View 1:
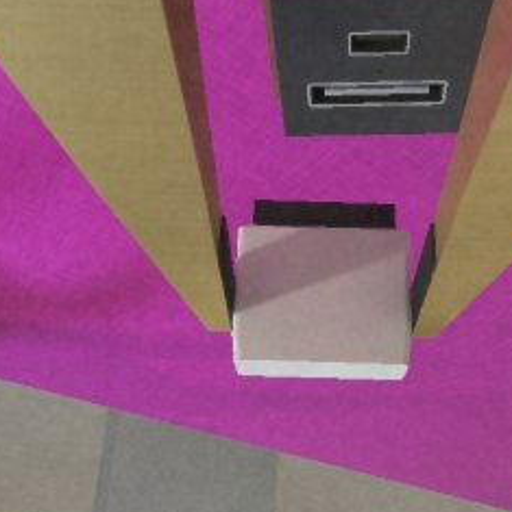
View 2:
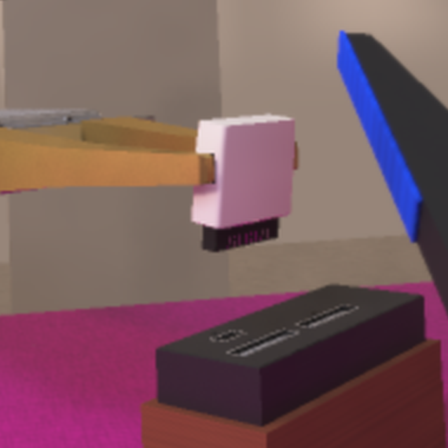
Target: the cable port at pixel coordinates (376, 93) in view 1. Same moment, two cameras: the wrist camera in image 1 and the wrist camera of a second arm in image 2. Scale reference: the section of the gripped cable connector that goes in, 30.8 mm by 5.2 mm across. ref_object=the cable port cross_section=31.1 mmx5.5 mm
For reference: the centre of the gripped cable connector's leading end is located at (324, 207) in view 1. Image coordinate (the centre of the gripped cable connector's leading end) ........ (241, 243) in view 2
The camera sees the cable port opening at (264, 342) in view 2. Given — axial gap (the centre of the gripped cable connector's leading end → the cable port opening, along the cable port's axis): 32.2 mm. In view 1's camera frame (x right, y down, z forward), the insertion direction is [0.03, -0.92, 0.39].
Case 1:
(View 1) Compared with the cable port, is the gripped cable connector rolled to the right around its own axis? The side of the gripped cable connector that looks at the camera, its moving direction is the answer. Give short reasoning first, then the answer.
Across its leading end, its midline runs from (254, 205) to (394, 209)
Matched to the cable port, that would run from (255, 208) to (394, 206)
So it's rolled about 4° to the right
=> Yes

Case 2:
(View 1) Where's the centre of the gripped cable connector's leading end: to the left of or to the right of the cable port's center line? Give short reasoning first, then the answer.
Leading end at (324, 207), cable port at (376, 93)
Gap along the axis ≈ 32.2 mm
Pushed straight in, it lands at (327, 98)
Its miss has a component of 49.1 px to the left
Scale that way ≈ 4.22 px/mm
Offset = 49.1 / 4.22 = 11.6 mm
=> Left

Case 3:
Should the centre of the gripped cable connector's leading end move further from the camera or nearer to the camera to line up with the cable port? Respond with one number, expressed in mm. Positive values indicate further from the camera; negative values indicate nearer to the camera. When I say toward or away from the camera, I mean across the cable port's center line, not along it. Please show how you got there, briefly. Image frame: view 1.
View 1: leading end at (324, 207), cable port at (376, 93)
View 2: leading end at (241, 243), cable port at (264, 342)
Let g be the gap along the axis, d the offset away from view 1's camera, and s the offset to the right in view 1
s ≈ -11.7 mm
In view 1 it looks 22.3 mm out along the axis: 0.68 g + 0.73 d + 0.04 s = 22.3
In view 2 it looks 28.6 mm out along the axis: 0.97 g - 0.14 d + 0.21 s = 28.6
Solving: g = 32.2 mm, d = 1.2 mm
=> -1.2

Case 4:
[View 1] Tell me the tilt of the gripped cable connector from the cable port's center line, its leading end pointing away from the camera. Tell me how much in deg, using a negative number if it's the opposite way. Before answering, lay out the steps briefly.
Leading end at (324, 207)
30 mm back along its center line: (321, 334)
If it were straight, that would be at (321, 326)
The difference has a component of 9.2 px further from the camera
At about 2.33 px/mm, that's 9.2 / 2.33 = 3.9 mm
Its rear end leans asin(3.9 / 30) = 7° that way, so its leading end points nearer to the camera
=> -7
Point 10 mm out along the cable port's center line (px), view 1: (376, 126)
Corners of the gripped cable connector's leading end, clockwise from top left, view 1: (254, 198), (395, 203), (392, 215), (255, 211)
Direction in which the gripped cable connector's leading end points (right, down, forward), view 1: [0.03, -0.97, 0.26]
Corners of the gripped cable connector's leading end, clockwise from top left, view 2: (201, 249), (265, 234), (278, 238), (214, 253)
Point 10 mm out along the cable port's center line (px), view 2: (262, 309)
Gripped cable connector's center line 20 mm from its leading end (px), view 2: (245, 178)
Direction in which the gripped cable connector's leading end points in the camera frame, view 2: [-0.06, 1.00, 0.02]
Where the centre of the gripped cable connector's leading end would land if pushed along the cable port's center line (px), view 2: (245, 351)
